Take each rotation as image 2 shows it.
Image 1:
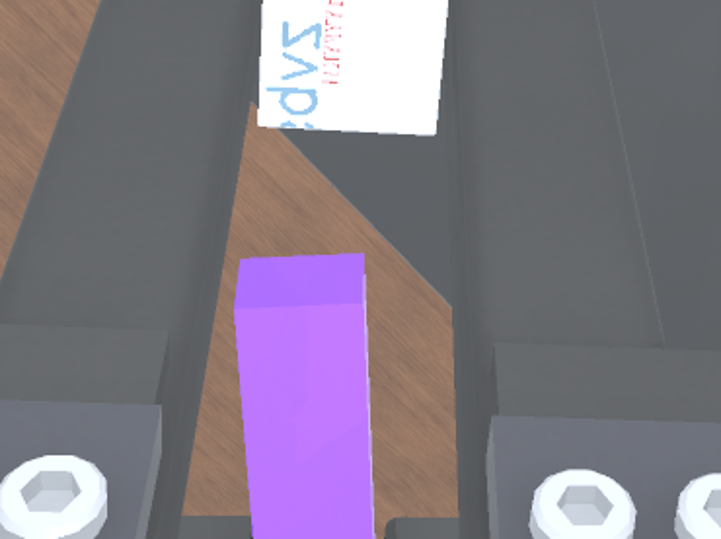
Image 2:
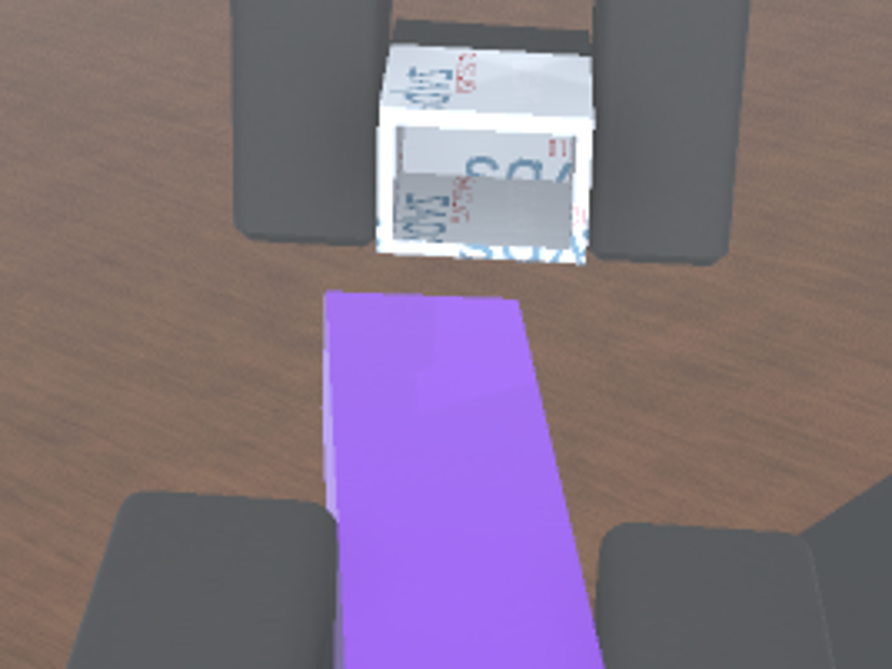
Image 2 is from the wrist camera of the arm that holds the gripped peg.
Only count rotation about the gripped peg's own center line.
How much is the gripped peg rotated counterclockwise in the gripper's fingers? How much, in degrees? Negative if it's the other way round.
0.0
